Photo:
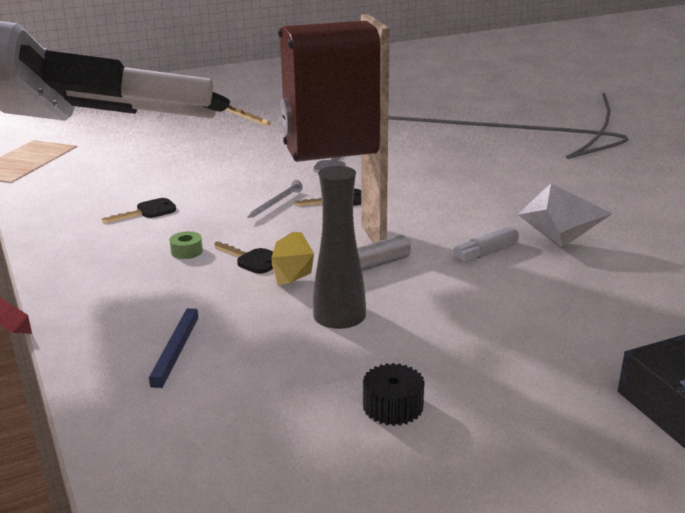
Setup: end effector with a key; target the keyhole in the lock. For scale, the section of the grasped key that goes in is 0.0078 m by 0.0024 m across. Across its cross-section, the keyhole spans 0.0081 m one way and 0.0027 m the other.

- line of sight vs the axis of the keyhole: 80.0 deg
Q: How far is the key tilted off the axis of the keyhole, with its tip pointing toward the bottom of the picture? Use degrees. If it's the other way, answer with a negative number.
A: 26.6
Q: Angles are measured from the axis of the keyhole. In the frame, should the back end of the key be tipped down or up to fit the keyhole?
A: down
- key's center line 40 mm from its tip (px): (214, 102)
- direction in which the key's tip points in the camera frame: [0.88, 0.31, 0.37]
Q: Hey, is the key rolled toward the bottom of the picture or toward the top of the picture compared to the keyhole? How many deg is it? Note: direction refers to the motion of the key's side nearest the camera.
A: Can't tell exactly from this view: somewhere between 52.0 deg up and 12.0 deg up. I'd look again from closer, or from another side.
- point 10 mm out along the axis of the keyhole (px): (269, 118)
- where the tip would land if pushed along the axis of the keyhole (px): (285, 122)
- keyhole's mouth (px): (283, 117)
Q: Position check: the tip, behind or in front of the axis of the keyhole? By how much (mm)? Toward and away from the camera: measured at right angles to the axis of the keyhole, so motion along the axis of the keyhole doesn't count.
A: Hard to tell from this view: probably between 7 mm in front and 9 mm behind. I'd look again from closer, or from another side.
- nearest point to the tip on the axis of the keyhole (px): (268, 118)
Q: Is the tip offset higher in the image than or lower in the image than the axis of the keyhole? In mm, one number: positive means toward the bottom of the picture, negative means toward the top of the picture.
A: 4
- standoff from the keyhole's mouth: 11 mm
